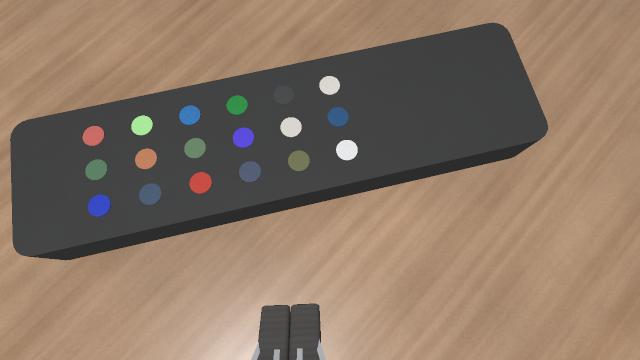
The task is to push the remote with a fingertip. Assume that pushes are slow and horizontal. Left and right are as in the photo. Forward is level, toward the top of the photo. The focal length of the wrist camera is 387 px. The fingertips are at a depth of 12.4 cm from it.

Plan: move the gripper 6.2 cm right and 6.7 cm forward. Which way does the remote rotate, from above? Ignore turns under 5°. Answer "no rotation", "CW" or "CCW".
CCW

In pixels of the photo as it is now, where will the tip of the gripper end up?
(464, 125)
